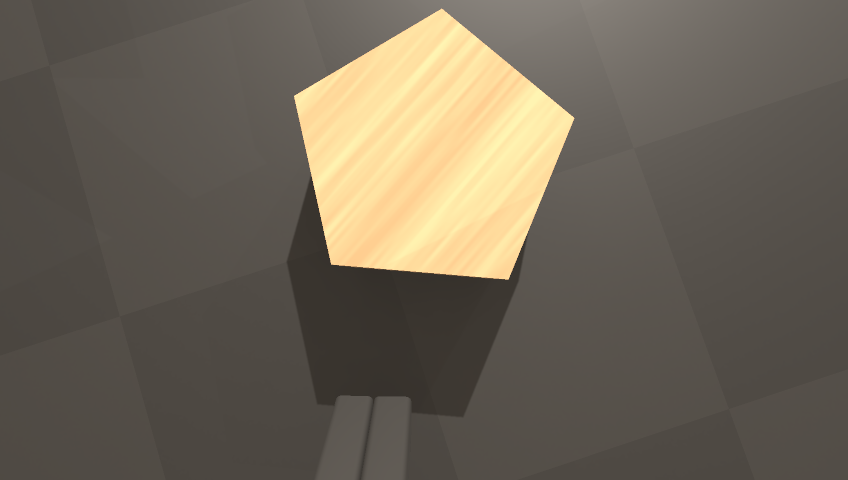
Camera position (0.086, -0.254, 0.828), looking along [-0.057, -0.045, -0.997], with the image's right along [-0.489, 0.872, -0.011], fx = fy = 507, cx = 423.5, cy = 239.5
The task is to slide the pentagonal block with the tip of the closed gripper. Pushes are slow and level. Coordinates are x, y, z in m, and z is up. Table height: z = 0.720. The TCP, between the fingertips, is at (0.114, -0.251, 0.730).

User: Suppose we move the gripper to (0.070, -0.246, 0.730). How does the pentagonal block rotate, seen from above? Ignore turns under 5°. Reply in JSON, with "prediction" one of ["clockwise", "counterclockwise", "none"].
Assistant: {"prediction": "counterclockwise"}
